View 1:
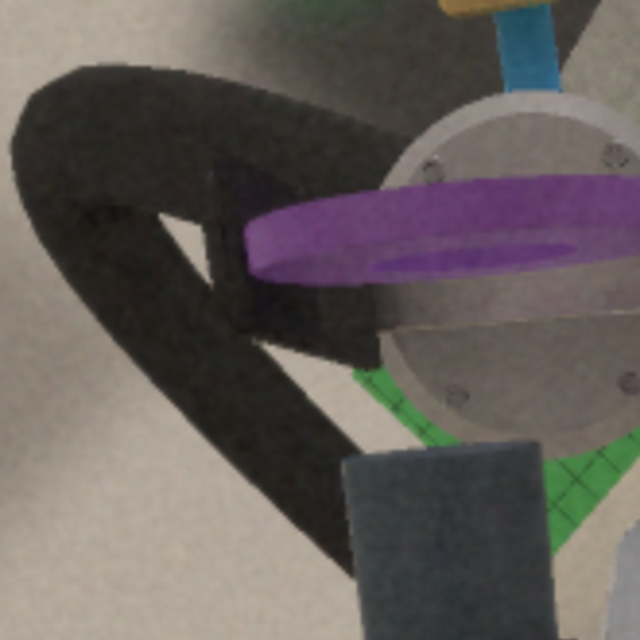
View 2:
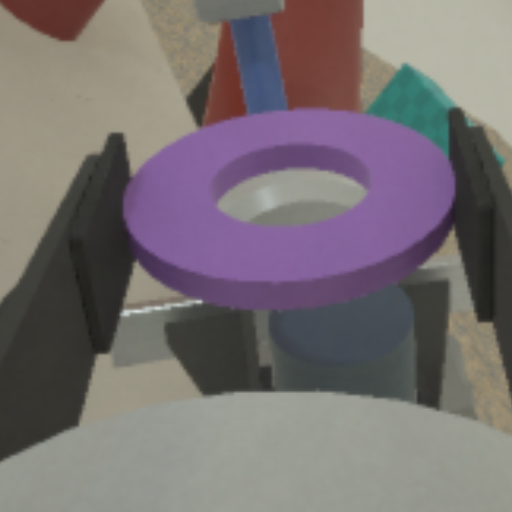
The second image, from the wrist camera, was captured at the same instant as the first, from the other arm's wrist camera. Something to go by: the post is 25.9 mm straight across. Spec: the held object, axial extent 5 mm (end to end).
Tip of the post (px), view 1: (441, 450)
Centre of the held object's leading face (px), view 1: (474, 259)
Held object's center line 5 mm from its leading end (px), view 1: (469, 216)
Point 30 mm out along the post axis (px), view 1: (415, 205)
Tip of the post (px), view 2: (341, 315)
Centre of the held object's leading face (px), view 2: (293, 208)
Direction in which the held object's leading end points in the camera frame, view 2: [0.03, 0.90, 0.43]
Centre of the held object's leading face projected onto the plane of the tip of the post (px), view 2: (303, 319)
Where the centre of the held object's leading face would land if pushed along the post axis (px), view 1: (492, 446)
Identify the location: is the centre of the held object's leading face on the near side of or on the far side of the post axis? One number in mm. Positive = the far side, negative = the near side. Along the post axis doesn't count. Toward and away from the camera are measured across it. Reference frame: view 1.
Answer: -0.9
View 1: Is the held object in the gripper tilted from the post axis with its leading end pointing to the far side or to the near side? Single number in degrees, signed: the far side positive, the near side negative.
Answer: 0
